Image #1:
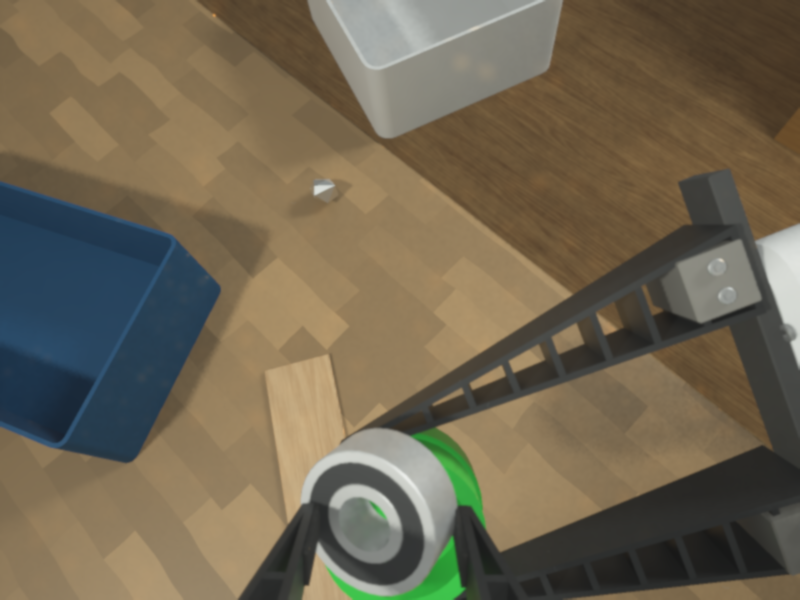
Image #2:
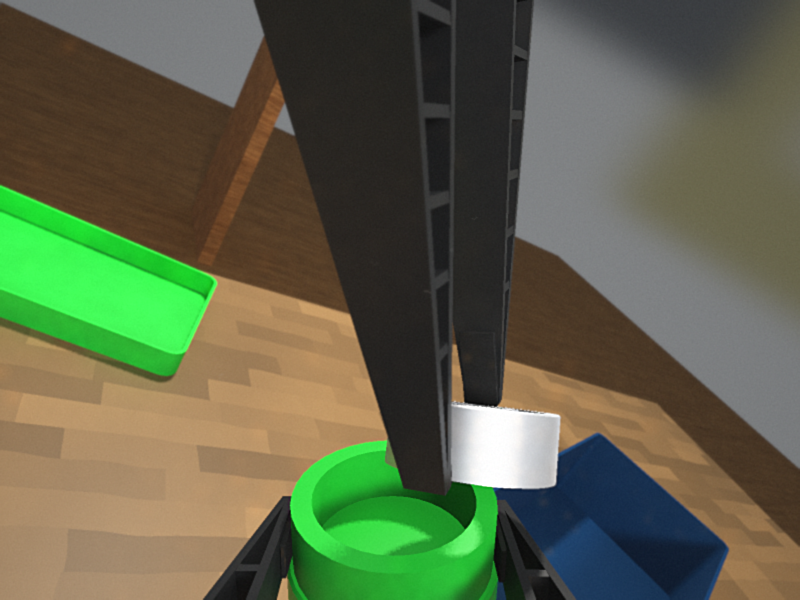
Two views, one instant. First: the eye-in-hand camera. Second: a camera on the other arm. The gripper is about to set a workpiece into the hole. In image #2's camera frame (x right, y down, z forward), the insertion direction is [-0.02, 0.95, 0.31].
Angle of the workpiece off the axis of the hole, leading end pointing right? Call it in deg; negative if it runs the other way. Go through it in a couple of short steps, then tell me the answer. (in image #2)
Leading end at (468, 470)
10 mm back along its center line: (472, 426)
If it were straight, that would be at (471, 431)
The difference has a component of 2.7 px right
At about 4.42 px/mm, that's 2.7 / 4.42 = 0.6 mm
Its back end leans asin(0.6 / 10) = 3° that way, so its leading end points left
So: -3
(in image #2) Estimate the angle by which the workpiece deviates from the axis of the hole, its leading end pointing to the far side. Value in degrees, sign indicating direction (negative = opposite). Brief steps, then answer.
If it were straight, the workpiece would be seen about 56° from end-on
It's seen about 83° from end-on
Its back end leans 83 - 56 = 27° to the far side, so its leading end points to the near side
So: -27
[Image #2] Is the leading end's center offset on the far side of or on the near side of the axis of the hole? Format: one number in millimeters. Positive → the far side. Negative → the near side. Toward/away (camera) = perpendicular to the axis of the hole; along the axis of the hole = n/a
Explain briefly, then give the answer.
Image #2: leading end at (468, 470), hole at (394, 495)
Image #1: leading end at (390, 496), hole at (403, 536)
Let g be the gap along the axis, d the offset away from image #2's camera, and s the offset to the right in image #2
s ≈ 17.1 mm
In image #2 it looks 5.8 mm out along the axis: 0.8 g + 0.6 d - 0.04 s = 5.8
In image #1 it looks -3.1 mm across the axis (right is positive): -0.96 d - 0.28 s = -3.1
Solving: g = 9.4 mm, d = -1.8 mm
So: -1.8
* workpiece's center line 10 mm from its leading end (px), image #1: (373, 514)
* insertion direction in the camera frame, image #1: [-0.01, -0.10, 0.99]
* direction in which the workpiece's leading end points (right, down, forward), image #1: [0.43, -0.17, 0.89]
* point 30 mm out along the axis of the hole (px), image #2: (396, 381)
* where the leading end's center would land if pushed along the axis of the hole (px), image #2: (466, 505)
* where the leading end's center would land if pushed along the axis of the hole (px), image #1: (390, 481)
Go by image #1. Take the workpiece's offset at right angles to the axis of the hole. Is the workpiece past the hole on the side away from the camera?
No
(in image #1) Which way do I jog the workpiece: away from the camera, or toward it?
away
